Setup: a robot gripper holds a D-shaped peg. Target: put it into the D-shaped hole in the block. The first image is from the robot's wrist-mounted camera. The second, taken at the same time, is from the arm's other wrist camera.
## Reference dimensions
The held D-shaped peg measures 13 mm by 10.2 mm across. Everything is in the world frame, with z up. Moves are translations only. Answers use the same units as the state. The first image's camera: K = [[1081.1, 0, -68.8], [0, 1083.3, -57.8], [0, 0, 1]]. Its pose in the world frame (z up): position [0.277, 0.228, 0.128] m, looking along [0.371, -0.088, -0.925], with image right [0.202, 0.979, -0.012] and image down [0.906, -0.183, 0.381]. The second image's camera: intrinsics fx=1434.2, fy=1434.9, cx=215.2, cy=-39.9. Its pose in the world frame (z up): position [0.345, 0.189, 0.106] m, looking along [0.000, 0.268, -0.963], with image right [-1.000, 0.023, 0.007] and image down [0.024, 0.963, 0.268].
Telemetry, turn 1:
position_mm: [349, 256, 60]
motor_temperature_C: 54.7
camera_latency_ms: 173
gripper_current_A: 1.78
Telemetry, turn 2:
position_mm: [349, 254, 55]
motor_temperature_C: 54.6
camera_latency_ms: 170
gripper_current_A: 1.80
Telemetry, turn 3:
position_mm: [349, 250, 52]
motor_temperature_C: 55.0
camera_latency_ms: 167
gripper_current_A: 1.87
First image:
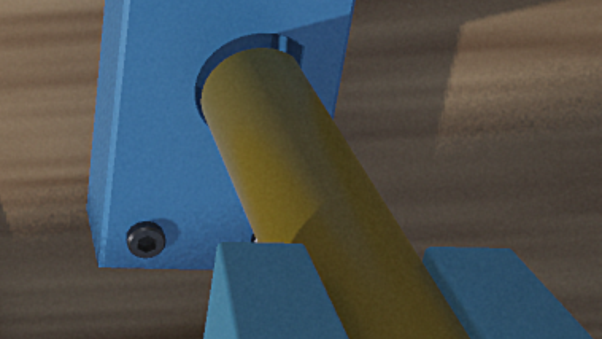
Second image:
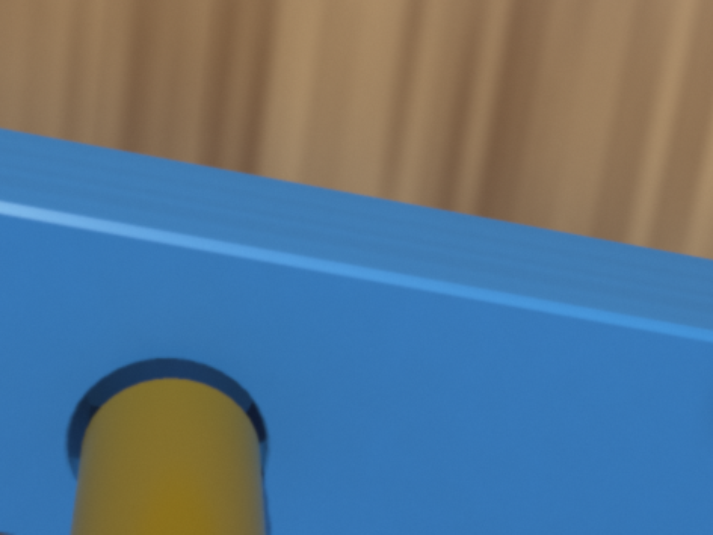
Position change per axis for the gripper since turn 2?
[0, -4, -3]

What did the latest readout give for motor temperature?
55.0 C

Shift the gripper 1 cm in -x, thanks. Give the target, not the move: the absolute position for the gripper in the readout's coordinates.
[339, 250, 52]

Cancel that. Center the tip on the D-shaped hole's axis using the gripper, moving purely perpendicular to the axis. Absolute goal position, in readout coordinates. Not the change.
[349, 251, 52]
